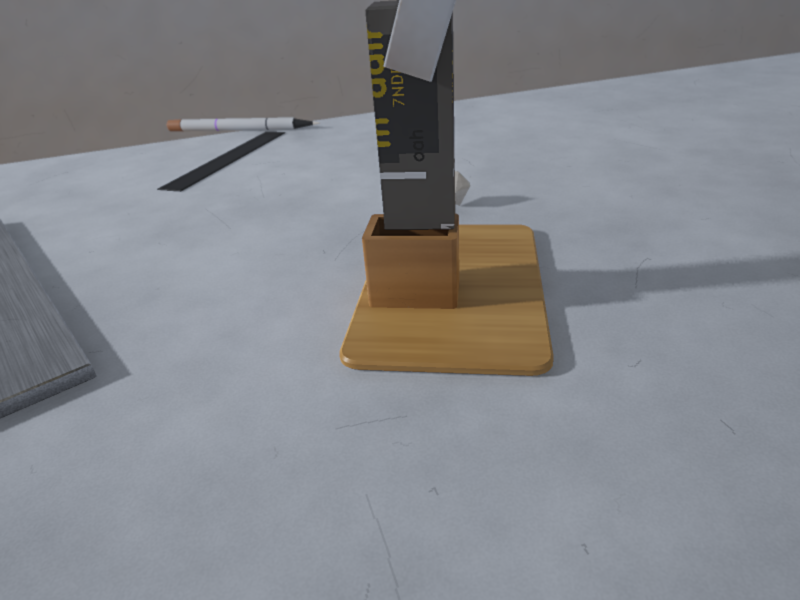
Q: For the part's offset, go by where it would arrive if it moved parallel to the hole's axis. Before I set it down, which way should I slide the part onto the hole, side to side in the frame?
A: Left

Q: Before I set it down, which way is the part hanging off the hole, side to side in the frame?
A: Right

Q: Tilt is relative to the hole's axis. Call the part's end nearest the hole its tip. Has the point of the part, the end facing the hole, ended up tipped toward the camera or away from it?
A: Away from it

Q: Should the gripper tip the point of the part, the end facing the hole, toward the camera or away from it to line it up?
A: Toward the camera
